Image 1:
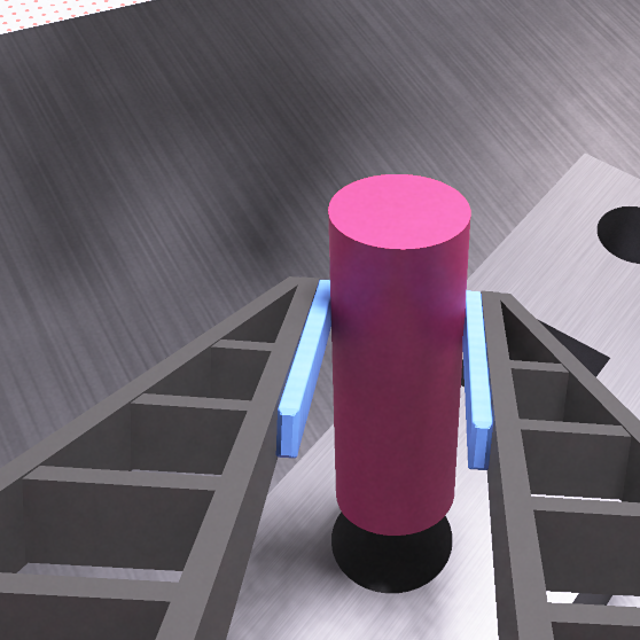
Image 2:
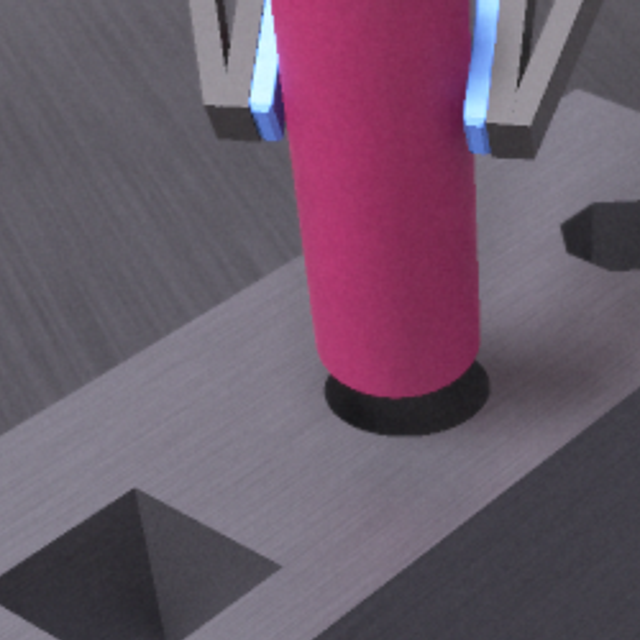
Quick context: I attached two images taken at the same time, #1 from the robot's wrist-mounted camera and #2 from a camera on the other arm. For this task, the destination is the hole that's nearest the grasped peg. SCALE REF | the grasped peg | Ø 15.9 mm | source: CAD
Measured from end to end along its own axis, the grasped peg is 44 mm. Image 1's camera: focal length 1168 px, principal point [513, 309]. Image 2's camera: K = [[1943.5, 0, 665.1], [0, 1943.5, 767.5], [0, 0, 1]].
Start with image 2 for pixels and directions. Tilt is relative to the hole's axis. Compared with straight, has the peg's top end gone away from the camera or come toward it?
Toward

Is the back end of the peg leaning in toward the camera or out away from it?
toward

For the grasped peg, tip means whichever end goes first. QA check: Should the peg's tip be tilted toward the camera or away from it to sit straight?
The tip should be tilted 12° toward the camera.

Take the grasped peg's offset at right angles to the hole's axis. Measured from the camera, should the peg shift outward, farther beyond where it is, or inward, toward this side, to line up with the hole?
Outward
